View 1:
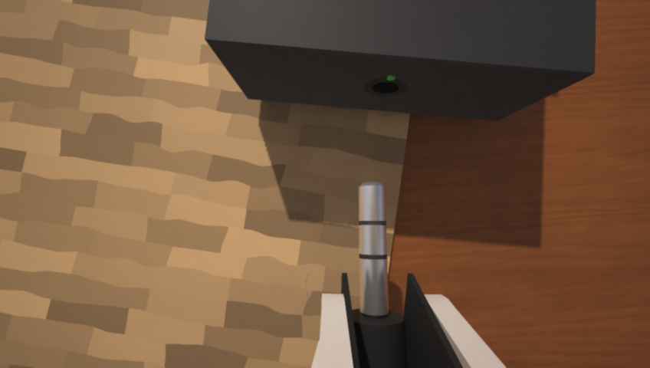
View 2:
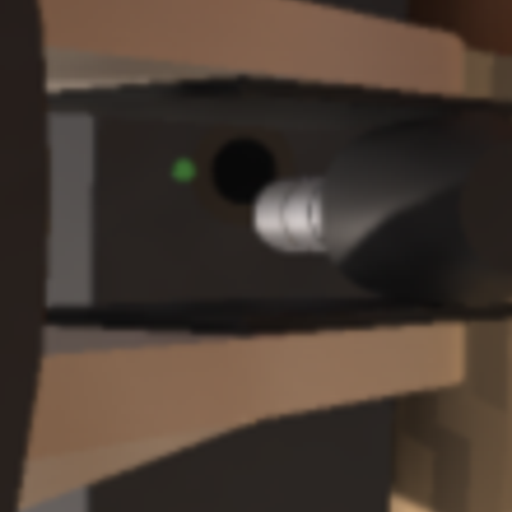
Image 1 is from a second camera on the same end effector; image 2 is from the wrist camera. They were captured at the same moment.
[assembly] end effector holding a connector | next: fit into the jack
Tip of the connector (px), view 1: (371, 183)
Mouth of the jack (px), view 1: (385, 87)
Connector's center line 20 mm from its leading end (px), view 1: (373, 269)
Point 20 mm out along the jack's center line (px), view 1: (379, 161)
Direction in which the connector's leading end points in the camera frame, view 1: [0.01, -0.99, 0.17]
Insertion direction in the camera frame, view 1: [0.09, -0.99, 0.08]
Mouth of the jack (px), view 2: (244, 171)
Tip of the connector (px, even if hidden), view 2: (288, 215)
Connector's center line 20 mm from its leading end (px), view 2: (360, 213)
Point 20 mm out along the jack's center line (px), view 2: (319, 182)
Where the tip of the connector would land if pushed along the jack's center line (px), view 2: (190, 196)
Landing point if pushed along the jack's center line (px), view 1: (379, 77)
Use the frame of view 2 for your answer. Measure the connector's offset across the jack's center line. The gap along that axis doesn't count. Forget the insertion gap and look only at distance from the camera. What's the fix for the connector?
Move it away from the camera.
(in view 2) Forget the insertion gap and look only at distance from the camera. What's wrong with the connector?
Too close to the camera.
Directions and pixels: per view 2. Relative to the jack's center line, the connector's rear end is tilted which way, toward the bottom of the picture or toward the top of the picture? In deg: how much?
4° up
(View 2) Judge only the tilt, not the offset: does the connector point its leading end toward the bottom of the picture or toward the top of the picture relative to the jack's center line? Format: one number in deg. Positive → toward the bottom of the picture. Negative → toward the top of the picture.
4
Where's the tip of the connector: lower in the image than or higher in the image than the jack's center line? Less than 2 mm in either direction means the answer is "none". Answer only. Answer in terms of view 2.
Lower
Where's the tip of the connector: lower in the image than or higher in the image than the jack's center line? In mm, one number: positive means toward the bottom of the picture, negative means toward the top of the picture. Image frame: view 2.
3.4
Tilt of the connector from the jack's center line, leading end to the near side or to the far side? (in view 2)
Far side
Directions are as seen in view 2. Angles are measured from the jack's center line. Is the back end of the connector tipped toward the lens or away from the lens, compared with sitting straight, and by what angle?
Toward the lens, 6°
